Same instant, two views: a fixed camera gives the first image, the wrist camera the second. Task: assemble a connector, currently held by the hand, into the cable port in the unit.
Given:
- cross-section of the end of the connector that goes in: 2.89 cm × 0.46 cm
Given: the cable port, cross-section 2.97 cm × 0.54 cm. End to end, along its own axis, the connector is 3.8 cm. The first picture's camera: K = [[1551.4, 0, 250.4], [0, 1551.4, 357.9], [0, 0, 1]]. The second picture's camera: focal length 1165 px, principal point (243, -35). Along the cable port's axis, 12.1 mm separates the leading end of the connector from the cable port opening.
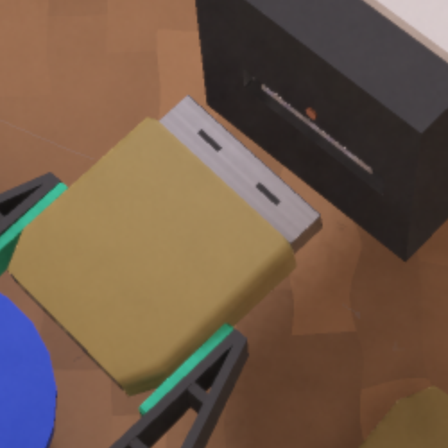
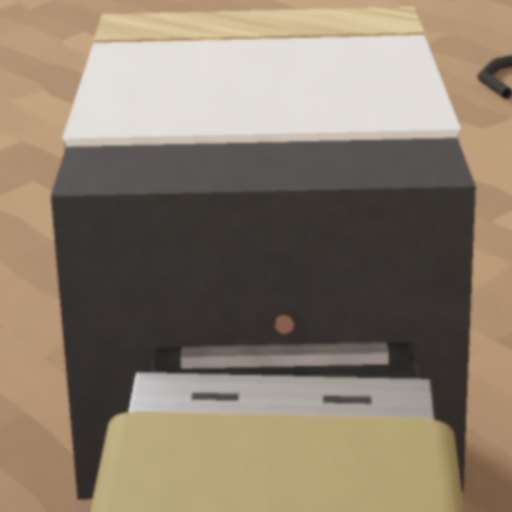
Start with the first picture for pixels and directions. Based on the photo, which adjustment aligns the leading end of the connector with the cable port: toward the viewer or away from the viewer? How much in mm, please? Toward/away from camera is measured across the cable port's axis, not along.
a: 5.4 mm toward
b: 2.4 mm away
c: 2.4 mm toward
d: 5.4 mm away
d

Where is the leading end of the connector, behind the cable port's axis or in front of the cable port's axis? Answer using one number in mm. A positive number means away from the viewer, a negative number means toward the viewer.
-5.4

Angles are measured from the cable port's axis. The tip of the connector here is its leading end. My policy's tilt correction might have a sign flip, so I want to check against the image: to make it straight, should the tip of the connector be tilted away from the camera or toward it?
The tip should be tilted away from the camera.

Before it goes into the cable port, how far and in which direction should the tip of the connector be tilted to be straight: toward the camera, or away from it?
8° away from the camera
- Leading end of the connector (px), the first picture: (255, 159)
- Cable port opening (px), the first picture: (312, 131)
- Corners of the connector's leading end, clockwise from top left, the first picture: (188, 93), (321, 214), (323, 227), (192, 108)
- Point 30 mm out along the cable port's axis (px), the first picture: (178, 259)
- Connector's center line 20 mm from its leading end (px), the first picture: (158, 249)
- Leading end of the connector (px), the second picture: (282, 392)
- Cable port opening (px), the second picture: (284, 365)
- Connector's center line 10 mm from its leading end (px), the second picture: (279, 474)
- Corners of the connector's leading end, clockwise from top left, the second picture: (136, 371), (429, 377), (428, 412), (139, 405)
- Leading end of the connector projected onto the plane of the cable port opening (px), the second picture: (279, 318)
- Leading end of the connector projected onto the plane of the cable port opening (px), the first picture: (309, 108)

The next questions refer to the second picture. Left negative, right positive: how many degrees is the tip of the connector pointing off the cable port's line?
4°

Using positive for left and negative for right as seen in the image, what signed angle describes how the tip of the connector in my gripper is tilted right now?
-4°
